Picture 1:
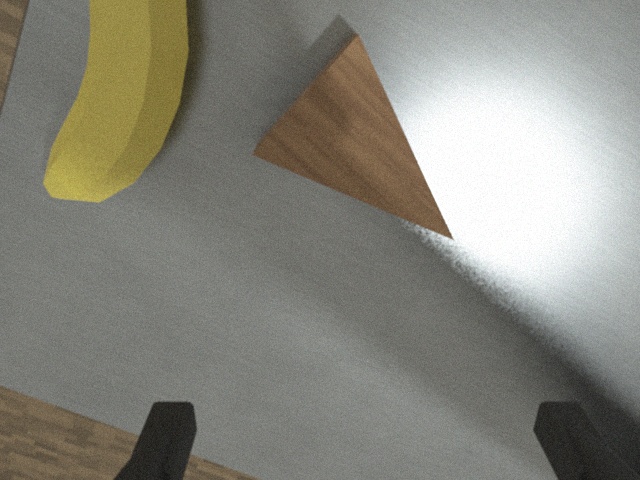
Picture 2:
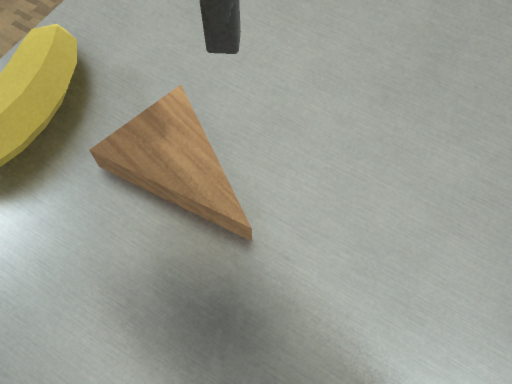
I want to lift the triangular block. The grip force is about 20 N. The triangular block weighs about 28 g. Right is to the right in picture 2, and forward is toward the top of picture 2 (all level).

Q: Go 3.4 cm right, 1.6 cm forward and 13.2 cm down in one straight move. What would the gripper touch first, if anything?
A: The triangular block
